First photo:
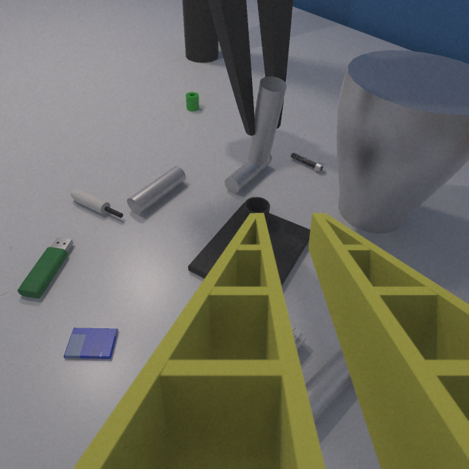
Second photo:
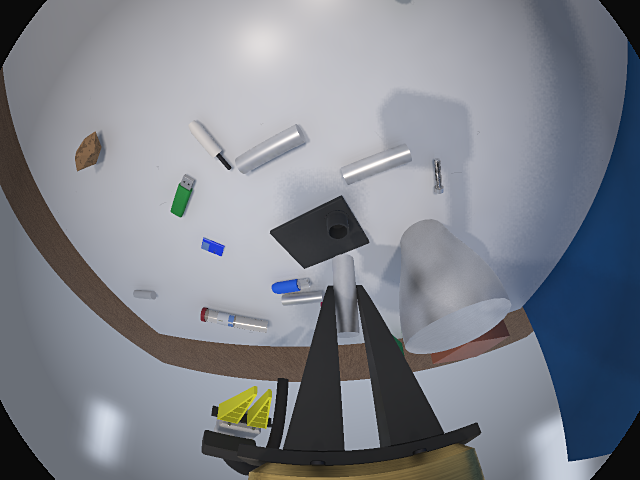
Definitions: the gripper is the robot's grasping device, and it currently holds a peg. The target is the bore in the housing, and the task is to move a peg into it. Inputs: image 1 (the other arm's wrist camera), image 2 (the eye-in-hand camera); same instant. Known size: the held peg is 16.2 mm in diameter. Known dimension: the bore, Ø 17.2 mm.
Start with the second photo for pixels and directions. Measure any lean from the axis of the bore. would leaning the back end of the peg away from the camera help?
no
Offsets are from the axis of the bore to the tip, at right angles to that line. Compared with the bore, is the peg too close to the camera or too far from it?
Too close
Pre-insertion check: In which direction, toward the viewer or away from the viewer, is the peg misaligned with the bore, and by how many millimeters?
Toward the viewer, 6 mm
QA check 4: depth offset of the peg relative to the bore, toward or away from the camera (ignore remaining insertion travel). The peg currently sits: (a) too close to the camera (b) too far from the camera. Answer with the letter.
a
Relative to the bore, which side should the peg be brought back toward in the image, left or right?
Left
